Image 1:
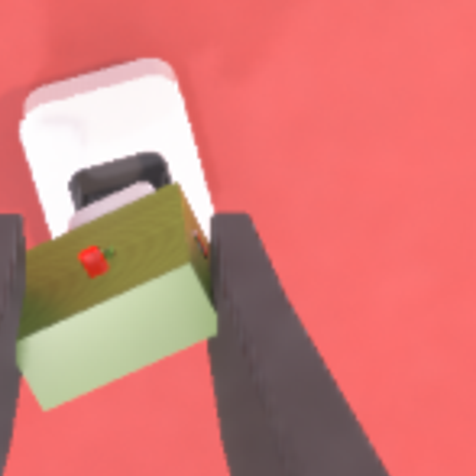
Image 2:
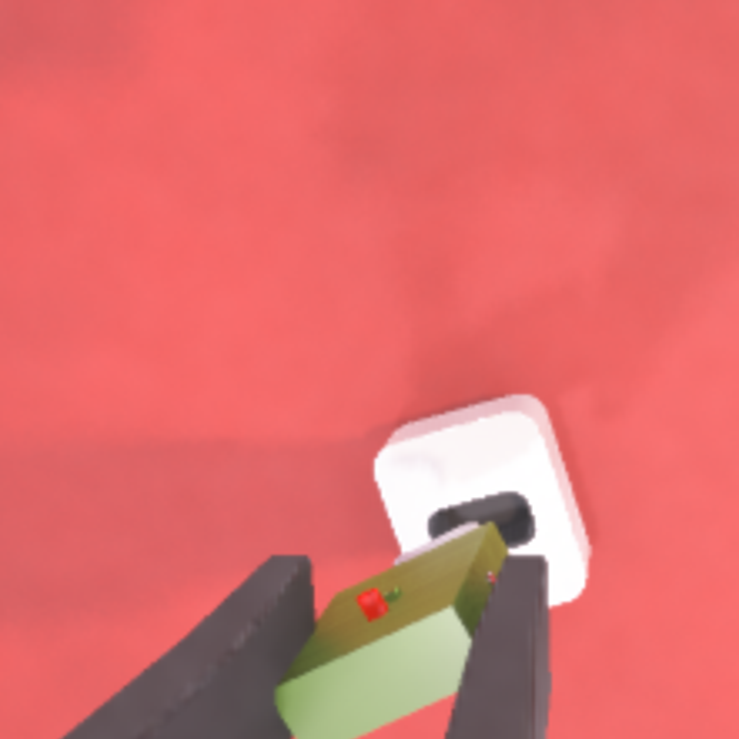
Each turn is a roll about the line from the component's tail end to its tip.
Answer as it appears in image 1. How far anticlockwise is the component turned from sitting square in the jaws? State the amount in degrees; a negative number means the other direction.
+26
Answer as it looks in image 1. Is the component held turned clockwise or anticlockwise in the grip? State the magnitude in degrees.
Anticlockwise, 26°
